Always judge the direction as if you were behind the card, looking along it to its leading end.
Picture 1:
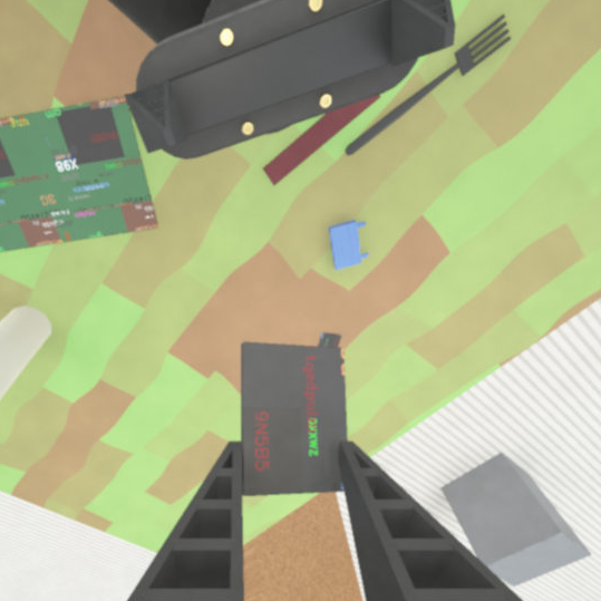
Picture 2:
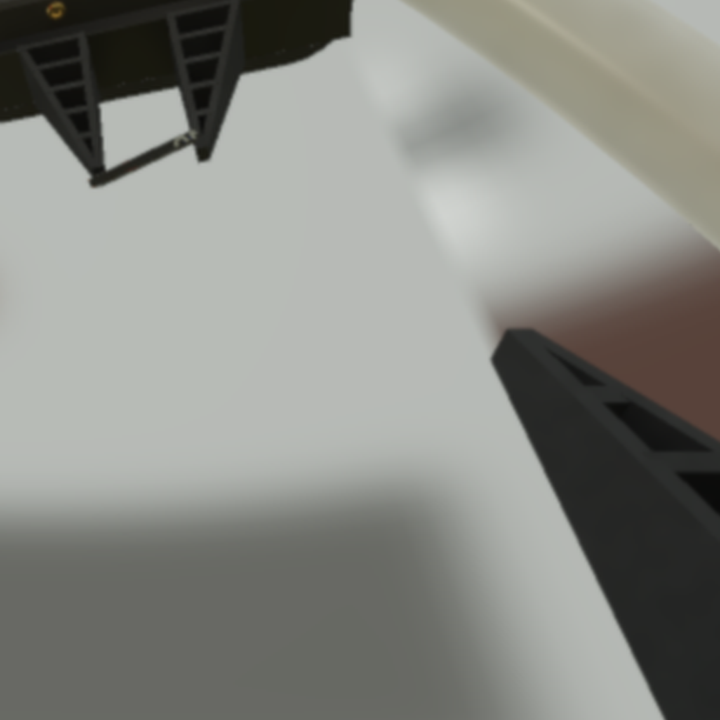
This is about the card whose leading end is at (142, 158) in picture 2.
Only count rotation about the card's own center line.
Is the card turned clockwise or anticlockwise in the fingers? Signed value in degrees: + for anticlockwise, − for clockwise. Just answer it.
-15
